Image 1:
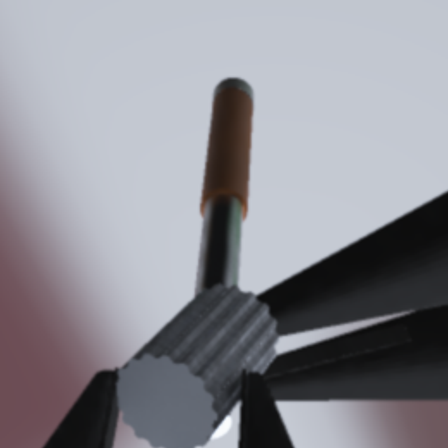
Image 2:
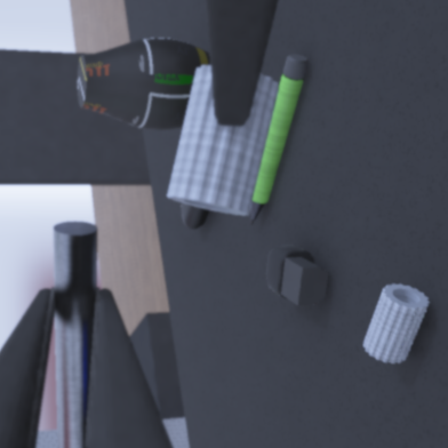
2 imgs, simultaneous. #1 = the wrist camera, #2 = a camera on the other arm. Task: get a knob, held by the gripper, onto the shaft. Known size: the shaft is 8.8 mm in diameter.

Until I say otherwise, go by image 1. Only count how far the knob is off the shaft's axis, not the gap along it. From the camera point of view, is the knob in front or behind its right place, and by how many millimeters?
In front, 26.0 mm
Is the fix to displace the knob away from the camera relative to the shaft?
Yes
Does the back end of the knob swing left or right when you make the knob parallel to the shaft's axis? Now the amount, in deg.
21° right
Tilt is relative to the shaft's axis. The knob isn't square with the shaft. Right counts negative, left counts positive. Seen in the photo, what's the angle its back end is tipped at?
21°
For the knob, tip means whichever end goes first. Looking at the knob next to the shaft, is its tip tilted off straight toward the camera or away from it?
Its tip is tilted off away from the camera.
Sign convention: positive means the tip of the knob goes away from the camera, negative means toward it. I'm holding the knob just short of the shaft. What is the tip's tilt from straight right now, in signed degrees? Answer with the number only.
8
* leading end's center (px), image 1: (232, 330)
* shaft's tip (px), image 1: (205, 420)
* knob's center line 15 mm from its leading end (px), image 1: (190, 376)
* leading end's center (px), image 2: (207, 206)
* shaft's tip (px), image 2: (75, 227)
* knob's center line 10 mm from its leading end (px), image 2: (220, 152)
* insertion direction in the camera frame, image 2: [-0.03, 0.91, 0.41]
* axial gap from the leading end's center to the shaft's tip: 7.5 mm
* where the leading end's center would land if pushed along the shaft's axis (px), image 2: (204, 244)
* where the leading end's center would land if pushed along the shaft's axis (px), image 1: (234, 301)
